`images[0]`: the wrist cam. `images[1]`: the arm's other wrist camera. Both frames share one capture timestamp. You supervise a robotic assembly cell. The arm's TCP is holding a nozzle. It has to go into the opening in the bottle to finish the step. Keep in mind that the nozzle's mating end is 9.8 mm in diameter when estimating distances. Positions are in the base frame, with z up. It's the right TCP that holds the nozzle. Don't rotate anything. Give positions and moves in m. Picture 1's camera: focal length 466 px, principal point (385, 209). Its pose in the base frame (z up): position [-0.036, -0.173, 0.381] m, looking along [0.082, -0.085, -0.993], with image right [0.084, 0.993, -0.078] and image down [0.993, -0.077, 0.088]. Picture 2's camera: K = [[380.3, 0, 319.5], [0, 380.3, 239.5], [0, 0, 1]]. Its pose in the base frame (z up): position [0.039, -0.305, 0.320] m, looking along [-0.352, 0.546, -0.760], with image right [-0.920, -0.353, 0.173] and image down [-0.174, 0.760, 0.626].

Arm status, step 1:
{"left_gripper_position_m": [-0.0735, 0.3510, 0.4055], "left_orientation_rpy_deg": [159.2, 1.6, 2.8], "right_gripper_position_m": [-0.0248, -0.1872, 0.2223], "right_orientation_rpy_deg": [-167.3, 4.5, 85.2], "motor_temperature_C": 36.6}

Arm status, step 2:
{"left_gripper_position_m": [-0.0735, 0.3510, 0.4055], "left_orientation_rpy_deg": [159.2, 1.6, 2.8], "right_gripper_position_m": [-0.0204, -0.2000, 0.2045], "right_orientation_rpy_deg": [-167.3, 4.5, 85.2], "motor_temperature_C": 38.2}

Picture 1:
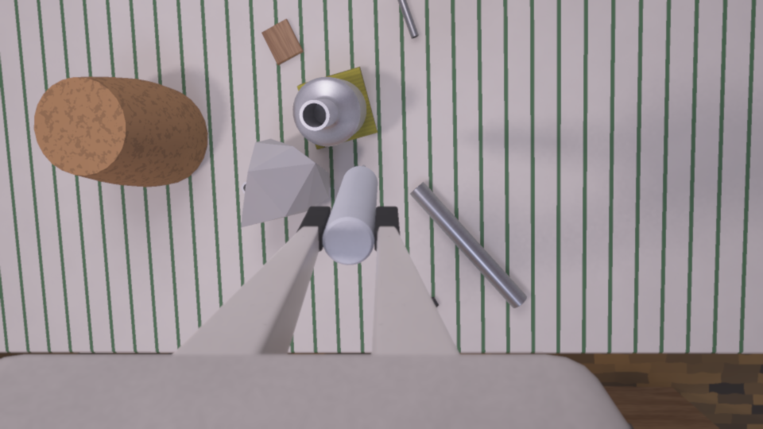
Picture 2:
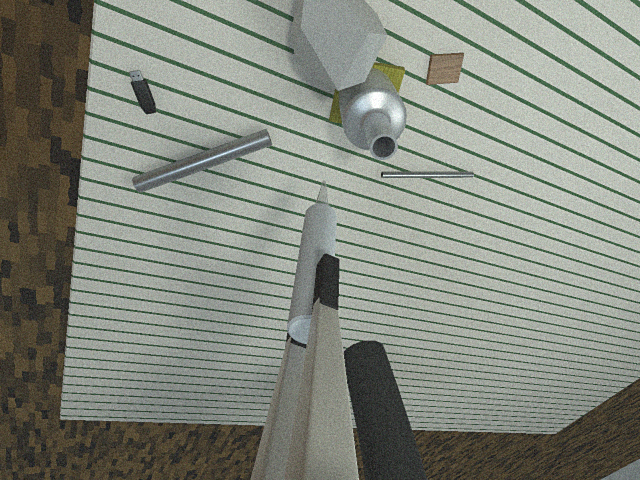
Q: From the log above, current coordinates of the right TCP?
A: [-0.0204, -0.2000, 0.2045]

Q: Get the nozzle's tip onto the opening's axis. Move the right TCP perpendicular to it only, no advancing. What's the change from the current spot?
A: [-0.0296, -0.0273, 0.0056]
